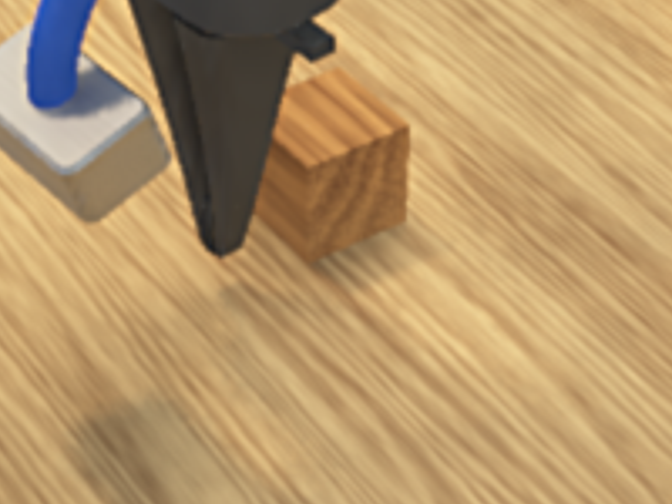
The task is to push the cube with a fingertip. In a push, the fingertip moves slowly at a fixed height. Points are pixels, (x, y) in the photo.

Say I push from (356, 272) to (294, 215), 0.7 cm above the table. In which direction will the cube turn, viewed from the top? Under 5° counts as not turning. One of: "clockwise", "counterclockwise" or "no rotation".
clockwise
